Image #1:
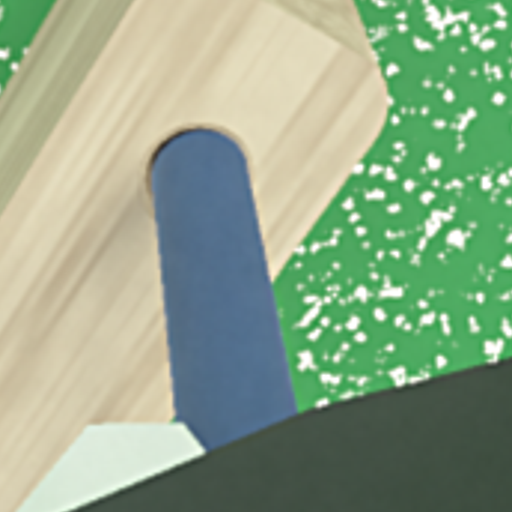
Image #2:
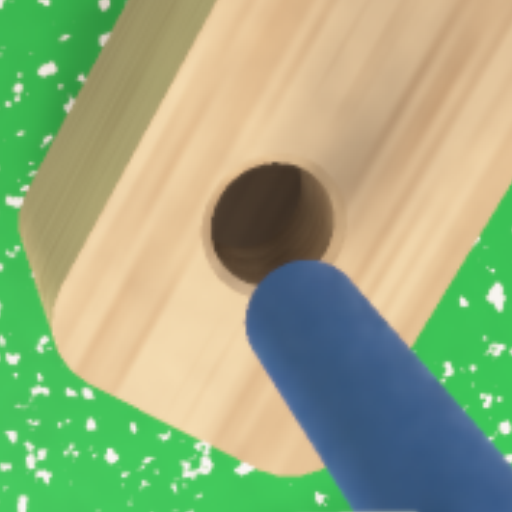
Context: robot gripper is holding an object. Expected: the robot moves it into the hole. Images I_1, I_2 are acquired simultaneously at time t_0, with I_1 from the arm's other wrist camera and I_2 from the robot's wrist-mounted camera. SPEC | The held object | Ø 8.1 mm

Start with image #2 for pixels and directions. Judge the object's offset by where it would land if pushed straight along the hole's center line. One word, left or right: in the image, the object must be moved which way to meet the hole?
left
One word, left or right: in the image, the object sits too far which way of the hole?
right
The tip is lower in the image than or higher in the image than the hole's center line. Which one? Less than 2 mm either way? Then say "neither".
lower
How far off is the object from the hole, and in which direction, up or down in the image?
4.2 mm down
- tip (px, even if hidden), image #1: (199, 174)
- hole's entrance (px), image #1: (195, 178)
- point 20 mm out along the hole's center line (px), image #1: (208, 267)
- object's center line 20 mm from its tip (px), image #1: (213, 268)
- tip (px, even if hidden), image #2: (302, 316)
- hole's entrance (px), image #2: (274, 227)
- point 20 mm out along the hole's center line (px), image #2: (321, 286)
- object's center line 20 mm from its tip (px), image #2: (355, 388)
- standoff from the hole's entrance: 10.1 mm
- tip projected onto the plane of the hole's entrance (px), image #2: (279, 285)
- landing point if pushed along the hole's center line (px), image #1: (193, 133)
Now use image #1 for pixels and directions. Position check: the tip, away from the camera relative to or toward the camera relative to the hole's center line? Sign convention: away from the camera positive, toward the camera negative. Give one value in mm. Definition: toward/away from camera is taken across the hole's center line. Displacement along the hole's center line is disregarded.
-4.3
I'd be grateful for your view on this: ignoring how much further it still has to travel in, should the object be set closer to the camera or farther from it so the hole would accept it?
farther
